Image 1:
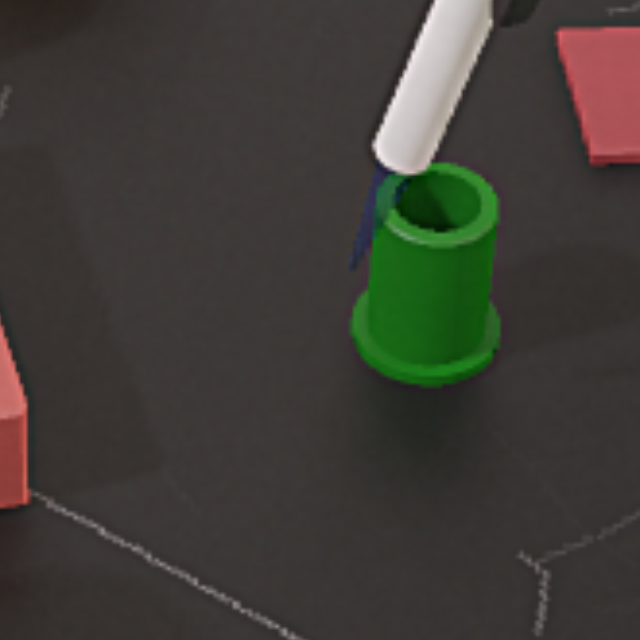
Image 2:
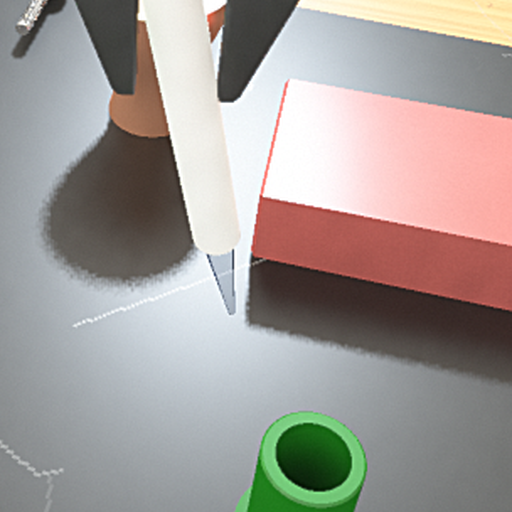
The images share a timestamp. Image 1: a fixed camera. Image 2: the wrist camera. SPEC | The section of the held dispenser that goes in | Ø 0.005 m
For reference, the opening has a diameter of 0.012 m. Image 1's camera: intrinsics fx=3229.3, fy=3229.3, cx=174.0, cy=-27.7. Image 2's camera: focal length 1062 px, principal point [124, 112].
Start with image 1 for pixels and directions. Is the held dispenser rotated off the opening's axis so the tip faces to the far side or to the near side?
Far side
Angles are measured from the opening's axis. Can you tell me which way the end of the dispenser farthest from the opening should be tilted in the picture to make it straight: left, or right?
Left
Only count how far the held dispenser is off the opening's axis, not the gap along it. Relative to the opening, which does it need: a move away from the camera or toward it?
away
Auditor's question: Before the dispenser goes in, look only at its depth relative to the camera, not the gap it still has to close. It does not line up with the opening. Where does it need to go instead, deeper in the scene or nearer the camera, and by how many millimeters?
Deeper in the scene, 22.4 mm
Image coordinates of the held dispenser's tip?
[352, 268]
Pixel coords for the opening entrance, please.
[437, 201]
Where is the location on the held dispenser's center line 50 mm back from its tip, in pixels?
[467, 2]
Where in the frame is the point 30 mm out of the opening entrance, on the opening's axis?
[453, 30]
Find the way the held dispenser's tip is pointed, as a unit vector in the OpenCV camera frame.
[-0.23, 0.69, 0.69]
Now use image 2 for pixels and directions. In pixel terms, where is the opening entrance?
[313, 456]
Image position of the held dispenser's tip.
[231, 312]
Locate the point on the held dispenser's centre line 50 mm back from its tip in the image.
[195, 119]
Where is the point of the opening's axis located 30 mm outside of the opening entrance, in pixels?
[345, 337]
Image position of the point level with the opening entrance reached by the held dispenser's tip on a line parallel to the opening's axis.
[227, 341]
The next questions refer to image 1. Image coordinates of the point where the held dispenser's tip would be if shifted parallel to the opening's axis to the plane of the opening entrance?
[349, 311]
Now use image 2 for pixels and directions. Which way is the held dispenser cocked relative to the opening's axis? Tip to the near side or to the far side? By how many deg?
Far side, 11°
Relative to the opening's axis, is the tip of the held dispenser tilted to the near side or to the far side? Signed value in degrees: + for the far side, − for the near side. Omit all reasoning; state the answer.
11
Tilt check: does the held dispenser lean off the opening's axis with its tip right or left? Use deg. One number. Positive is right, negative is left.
9
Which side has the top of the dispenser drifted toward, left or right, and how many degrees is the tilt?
Left, 9°
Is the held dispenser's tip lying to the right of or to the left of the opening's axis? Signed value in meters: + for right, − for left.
-0.0173
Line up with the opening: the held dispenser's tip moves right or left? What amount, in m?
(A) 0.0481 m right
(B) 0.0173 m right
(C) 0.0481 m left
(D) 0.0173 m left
B
